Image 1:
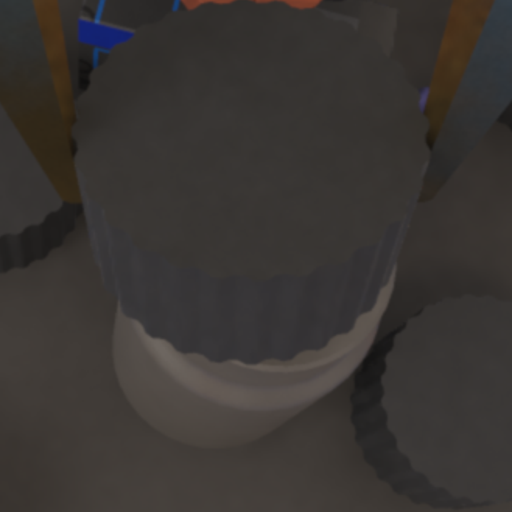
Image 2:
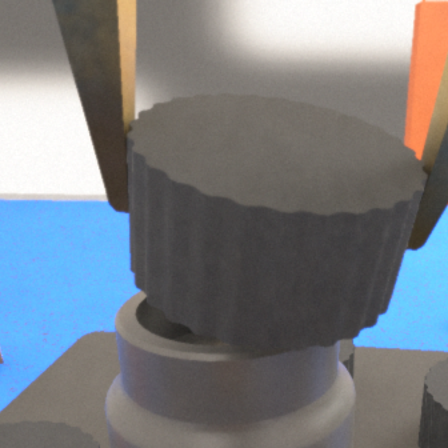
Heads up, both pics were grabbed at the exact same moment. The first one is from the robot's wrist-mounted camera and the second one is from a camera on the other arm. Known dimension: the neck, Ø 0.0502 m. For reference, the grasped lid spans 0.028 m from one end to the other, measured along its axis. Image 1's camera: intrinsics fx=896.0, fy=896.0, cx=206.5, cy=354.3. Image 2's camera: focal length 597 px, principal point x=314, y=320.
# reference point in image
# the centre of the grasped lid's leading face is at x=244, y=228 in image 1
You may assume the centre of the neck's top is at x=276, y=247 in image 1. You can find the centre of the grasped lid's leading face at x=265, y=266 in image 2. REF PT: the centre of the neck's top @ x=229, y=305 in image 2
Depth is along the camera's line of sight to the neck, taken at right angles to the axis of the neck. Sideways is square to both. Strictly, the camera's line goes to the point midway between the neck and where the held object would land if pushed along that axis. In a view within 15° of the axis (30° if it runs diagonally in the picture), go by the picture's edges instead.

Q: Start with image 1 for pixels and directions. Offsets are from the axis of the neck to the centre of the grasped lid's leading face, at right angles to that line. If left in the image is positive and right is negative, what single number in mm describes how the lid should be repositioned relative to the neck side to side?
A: -7 mm

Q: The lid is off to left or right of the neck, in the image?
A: Left

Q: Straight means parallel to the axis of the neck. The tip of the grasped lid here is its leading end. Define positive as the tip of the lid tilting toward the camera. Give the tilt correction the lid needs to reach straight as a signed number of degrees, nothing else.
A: -8

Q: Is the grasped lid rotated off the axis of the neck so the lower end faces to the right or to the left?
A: Right
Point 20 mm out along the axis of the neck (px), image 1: x=300, y=209
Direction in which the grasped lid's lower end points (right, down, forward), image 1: [0.00, 0.44, 0.90]
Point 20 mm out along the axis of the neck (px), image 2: x=225, y=218
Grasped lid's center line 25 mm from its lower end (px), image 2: x=280, y=159
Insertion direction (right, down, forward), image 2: [-0.02, 0.92, 0.40]
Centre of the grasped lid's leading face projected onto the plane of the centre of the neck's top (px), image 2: x=266, y=305
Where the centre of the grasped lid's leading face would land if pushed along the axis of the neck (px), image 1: x=235, y=244
